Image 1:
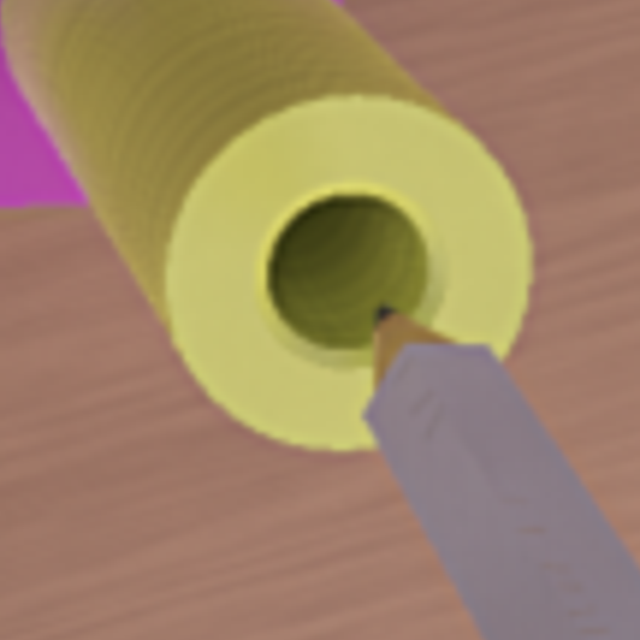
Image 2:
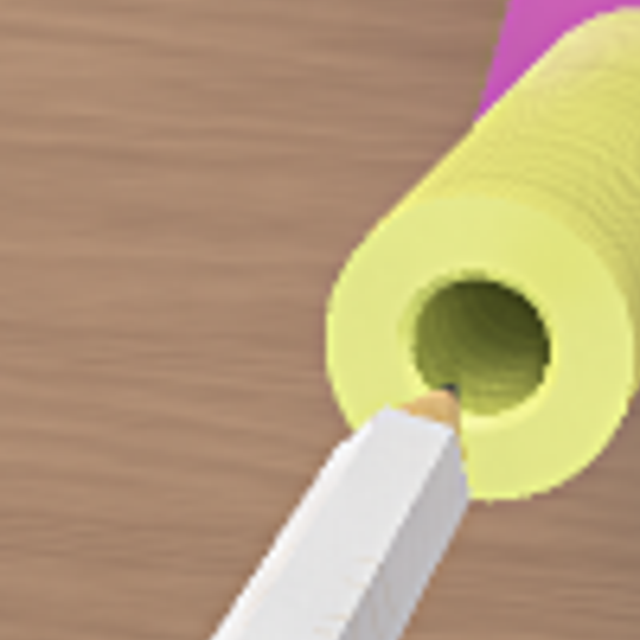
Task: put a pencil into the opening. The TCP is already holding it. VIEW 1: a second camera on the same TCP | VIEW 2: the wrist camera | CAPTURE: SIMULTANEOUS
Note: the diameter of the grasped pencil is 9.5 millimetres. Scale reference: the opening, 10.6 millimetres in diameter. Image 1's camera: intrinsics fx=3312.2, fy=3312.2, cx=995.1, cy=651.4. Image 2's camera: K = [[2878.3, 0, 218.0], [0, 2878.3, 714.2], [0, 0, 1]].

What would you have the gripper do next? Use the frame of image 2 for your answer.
Swing the pencil's back end 3 degrees left, pivoting on its leading end. Then guide it straight in.
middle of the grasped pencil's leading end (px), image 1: (383, 313)
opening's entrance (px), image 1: (352, 276)
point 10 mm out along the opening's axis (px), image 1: (390, 324)
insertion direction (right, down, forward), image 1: [-0.40, -0.39, 0.83]
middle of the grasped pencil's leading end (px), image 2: (451, 389)
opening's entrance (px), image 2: (477, 351)
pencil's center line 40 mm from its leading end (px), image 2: (330, 599)
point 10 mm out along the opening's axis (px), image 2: (446, 393)
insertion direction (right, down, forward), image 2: [0.30, -0.40, 0.86]
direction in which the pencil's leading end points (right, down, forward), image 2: [0.25, -0.41, 0.88]
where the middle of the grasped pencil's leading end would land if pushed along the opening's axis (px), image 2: (477, 354)
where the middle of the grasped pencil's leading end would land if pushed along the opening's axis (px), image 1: (351, 272)
